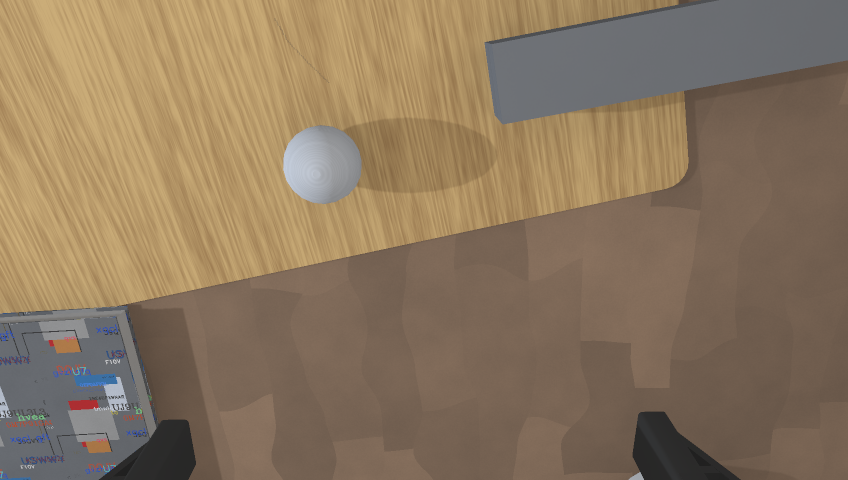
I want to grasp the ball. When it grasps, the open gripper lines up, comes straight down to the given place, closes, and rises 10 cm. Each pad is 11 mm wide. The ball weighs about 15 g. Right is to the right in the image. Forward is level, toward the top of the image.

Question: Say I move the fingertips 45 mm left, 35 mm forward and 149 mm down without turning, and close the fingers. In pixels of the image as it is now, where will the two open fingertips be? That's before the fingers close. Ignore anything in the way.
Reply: (201, 162) and (434, 160)

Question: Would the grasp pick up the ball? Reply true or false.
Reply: true

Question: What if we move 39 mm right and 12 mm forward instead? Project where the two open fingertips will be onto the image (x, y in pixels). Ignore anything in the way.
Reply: (351, 398) and (803, 391)

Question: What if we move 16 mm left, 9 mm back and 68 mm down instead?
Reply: (219, 334) and (520, 329)
